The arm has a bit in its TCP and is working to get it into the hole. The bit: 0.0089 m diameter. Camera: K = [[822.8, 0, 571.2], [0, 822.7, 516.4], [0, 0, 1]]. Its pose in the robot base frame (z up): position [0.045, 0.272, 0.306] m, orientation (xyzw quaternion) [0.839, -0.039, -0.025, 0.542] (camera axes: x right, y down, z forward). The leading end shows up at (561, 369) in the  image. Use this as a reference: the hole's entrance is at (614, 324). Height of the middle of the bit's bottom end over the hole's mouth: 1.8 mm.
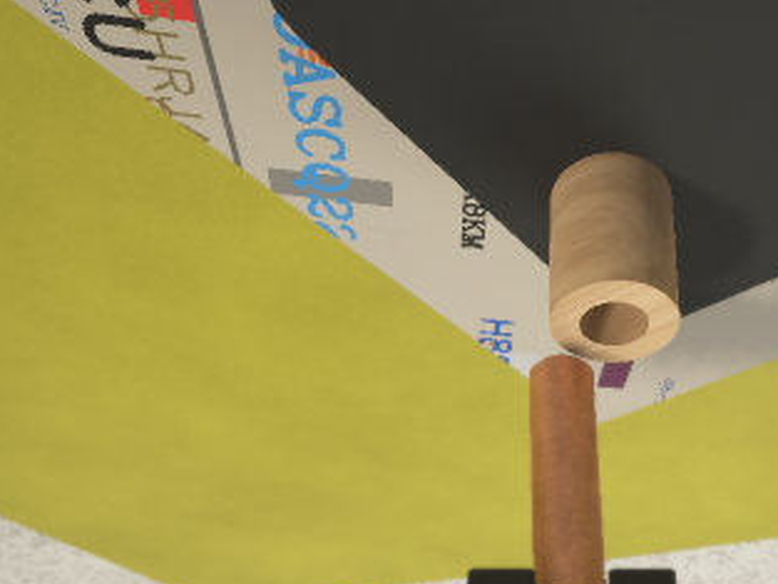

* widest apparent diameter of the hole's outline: 70 px
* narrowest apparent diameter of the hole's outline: 43 px
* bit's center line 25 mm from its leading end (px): (567, 537)
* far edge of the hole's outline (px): (613, 345)
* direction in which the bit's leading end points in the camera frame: [-0.04, -0.91, 0.41]
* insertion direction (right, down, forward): [0.00, -0.91, 0.41]
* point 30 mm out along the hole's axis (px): (619, 538)
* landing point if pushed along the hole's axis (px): (561, 359)
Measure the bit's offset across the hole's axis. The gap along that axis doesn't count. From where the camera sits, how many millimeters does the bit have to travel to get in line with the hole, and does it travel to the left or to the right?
7.1 mm, to the right
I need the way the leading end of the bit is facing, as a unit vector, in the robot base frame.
[-0.04, 0.00, -1.00]
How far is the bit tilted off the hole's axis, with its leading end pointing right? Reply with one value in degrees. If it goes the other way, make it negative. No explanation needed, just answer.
-2
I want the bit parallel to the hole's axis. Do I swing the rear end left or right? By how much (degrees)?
left, 2°
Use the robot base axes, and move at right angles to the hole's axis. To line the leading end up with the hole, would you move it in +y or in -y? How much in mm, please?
+y, 7.0 mm
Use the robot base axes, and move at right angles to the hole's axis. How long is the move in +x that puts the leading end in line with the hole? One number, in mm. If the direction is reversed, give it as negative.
7.6
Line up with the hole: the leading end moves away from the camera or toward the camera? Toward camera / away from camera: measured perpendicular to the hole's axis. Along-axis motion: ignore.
toward
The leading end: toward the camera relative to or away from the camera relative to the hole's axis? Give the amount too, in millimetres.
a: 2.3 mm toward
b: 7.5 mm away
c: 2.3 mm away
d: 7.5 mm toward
b
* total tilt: 2°
